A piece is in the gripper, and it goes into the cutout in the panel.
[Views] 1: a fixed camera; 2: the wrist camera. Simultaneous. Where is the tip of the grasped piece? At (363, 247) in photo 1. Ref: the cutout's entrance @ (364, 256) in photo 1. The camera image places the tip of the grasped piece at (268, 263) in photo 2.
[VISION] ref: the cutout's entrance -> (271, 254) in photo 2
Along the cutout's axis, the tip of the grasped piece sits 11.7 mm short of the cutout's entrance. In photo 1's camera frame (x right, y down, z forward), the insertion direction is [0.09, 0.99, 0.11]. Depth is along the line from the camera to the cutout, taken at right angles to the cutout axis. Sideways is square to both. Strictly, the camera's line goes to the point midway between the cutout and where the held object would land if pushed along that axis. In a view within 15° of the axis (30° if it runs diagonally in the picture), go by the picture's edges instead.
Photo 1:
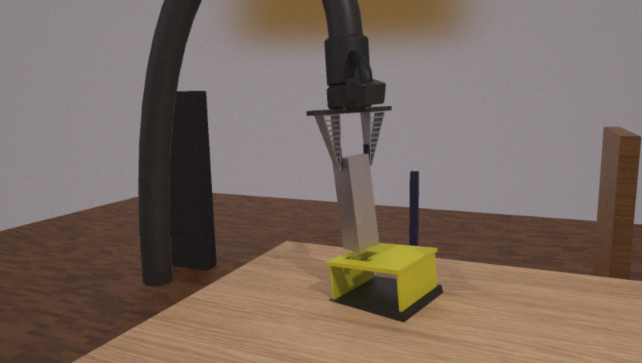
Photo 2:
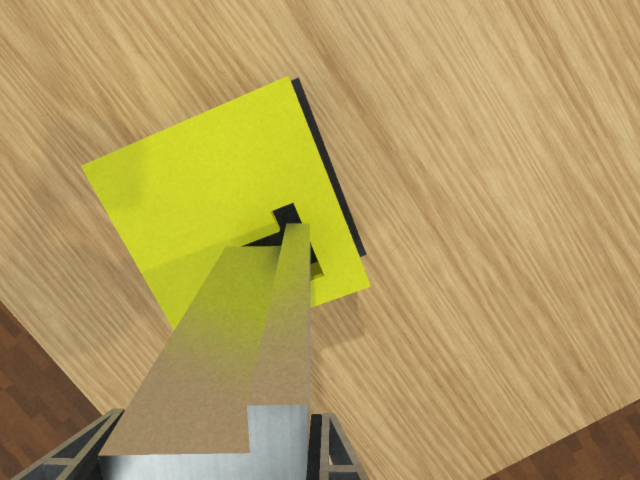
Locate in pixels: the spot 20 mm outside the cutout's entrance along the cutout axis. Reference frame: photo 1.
(363, 241)

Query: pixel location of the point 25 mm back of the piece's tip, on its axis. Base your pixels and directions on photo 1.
(361, 228)

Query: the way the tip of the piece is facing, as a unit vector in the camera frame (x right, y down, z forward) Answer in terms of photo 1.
[0.13, 0.98, 0.12]

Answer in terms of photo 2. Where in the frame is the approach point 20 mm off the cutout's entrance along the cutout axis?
(265, 269)

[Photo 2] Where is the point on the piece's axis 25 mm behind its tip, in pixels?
(262, 285)

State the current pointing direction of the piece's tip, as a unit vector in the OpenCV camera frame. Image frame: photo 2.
[-0.02, -0.32, 0.95]

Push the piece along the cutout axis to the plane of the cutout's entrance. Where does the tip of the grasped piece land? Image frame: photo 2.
(272, 255)

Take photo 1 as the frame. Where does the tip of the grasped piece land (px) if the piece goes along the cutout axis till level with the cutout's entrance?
(364, 255)

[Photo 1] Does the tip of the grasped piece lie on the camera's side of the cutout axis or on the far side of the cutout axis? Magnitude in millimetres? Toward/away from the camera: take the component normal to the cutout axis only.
0.5 mm to the far side

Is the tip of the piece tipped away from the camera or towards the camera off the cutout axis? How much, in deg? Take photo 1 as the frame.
1° away

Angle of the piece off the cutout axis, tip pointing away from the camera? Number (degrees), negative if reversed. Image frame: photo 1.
1

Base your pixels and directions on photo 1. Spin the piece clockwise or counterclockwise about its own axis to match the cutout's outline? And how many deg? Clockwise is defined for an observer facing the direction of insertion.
22° counterclockwise
